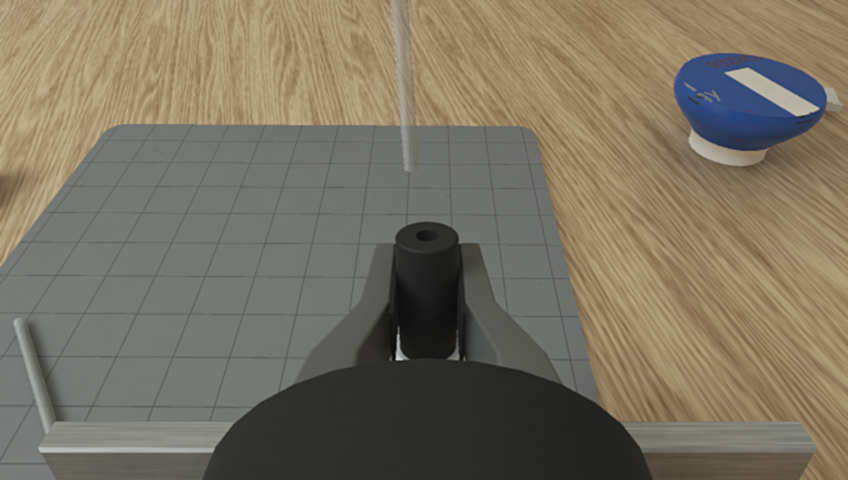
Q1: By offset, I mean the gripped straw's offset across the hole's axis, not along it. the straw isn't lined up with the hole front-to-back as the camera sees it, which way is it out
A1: back, away from the camera
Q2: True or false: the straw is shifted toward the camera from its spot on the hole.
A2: False
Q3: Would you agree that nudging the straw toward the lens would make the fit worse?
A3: No
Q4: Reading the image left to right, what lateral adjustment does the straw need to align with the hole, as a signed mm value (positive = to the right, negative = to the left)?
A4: +3.4 mm
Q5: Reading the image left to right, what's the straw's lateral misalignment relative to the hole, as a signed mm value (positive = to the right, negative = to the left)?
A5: -3.4 mm
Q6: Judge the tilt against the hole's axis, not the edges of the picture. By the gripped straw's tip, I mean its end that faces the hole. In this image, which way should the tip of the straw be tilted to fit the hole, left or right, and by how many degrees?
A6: Left, 3 degrees
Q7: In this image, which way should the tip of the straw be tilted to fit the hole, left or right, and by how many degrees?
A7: Left, 3 degrees
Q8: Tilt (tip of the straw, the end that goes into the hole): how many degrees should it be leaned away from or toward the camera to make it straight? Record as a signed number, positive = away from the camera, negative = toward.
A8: 4°
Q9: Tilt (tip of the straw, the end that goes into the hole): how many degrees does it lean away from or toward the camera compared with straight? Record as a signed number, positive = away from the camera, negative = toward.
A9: -4°
